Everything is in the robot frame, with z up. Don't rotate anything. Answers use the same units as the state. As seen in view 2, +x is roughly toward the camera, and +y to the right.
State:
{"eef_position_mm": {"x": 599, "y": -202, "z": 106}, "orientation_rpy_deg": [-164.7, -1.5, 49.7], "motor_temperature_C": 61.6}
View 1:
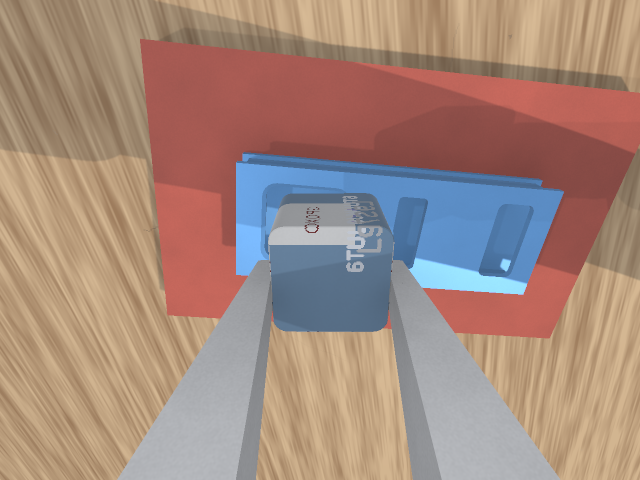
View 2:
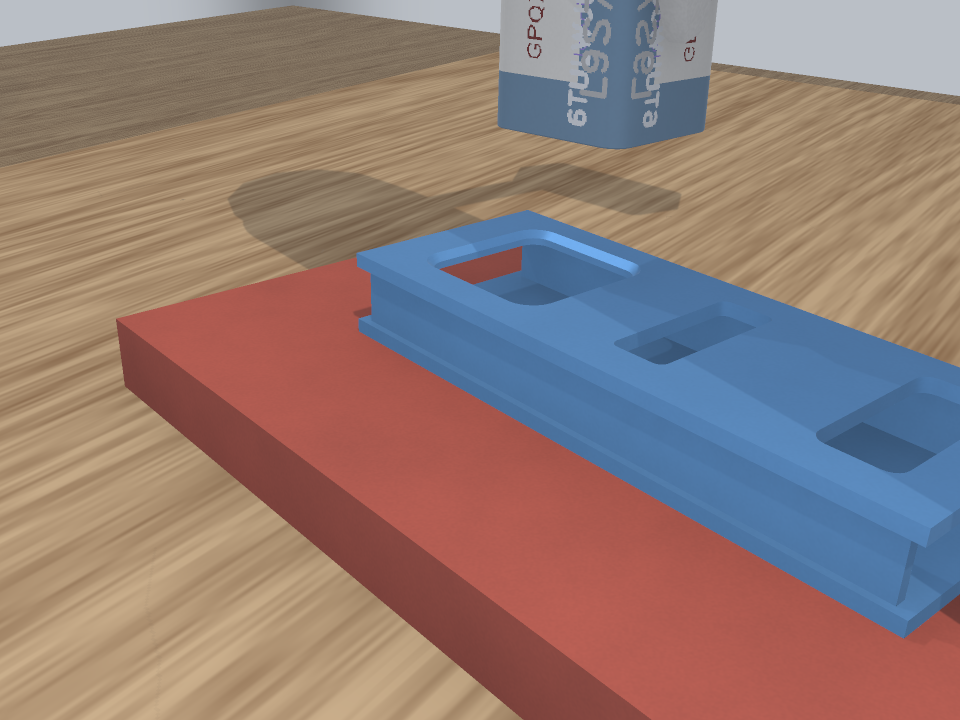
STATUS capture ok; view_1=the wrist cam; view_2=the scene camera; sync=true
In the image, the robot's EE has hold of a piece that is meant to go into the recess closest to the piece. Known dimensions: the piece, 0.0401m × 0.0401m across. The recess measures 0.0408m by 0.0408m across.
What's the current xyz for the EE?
{"x": 599, "y": -202, "z": 106}
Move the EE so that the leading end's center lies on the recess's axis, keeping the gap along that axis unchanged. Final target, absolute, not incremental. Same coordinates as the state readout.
{"x": 600, "y": -217, "z": 106}
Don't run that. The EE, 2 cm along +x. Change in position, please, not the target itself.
{"x": 20, "y": 0, "z": 0}
